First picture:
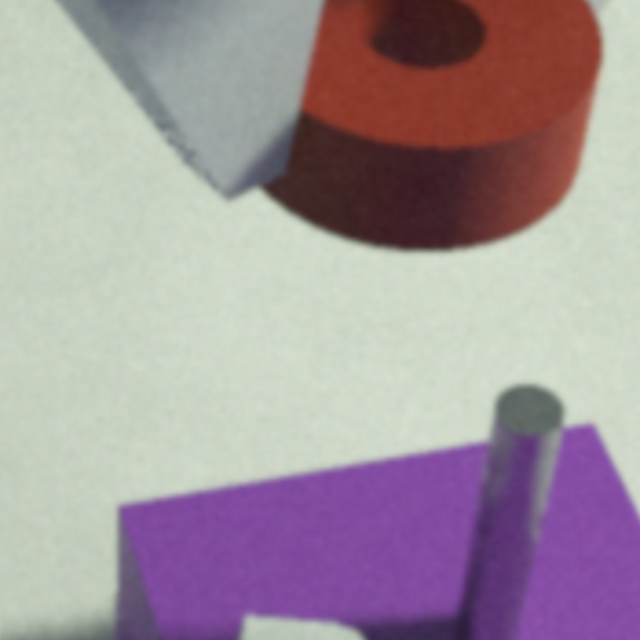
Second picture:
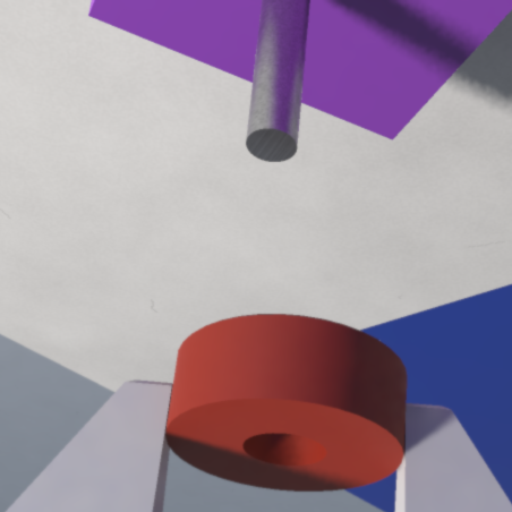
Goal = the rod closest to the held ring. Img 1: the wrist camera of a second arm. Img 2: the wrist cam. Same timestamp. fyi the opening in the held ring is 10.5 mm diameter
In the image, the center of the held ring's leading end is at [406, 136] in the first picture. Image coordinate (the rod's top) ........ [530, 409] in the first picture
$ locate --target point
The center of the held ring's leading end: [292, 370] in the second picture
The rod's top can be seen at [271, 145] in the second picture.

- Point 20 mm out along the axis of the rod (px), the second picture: [257, 284]

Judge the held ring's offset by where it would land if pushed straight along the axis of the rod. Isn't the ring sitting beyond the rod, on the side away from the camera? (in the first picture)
Yes

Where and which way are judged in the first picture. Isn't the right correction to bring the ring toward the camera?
Yes

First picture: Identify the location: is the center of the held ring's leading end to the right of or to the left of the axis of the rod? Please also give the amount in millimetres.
14.3 mm left
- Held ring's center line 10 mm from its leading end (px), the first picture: [420, 38]
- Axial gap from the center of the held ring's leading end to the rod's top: 23.4 mm
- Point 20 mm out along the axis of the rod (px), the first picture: [563, 240]
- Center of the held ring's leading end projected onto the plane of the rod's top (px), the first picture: [380, 337]
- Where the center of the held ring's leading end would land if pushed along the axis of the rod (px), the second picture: [304, 219]
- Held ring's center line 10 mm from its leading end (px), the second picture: [285, 442]

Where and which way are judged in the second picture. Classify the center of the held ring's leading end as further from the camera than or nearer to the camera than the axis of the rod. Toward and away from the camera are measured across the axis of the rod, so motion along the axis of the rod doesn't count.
Further

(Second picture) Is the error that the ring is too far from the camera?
Yes

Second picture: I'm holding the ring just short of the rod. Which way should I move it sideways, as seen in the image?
Left.

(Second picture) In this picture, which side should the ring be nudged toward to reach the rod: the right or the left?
It should be nudged toward the left.
